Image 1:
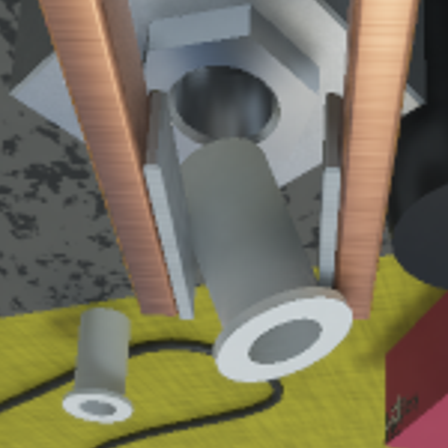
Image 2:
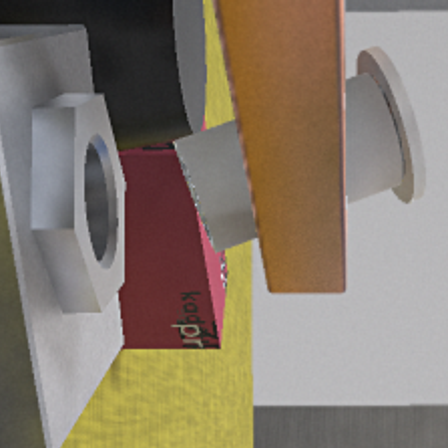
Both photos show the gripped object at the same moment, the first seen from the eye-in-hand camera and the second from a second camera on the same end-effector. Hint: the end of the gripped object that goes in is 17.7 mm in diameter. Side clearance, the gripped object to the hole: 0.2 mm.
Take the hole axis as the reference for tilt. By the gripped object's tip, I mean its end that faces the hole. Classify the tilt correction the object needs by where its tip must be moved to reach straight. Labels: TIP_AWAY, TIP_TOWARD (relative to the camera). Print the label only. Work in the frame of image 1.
TIP_TOWARD
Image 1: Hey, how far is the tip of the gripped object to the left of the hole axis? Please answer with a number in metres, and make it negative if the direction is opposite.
0.0001
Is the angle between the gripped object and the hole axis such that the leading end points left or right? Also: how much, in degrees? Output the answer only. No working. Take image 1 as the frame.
left, 21.6 deg
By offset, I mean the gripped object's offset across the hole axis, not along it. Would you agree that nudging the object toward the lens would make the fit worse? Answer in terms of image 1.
Yes
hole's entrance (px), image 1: (223, 110)
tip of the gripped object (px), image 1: (219, 177)
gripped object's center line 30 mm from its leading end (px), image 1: (277, 322)
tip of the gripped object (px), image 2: (195, 198)
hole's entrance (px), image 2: (102, 203)
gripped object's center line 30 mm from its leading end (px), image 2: (372, 133)
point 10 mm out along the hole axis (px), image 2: (165, 202)
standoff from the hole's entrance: 0.0149 m
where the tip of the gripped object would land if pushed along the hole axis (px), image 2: (100, 198)
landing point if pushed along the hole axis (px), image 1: (223, 105)
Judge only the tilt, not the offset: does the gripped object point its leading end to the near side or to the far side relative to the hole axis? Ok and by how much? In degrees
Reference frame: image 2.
near side, 11.4 deg
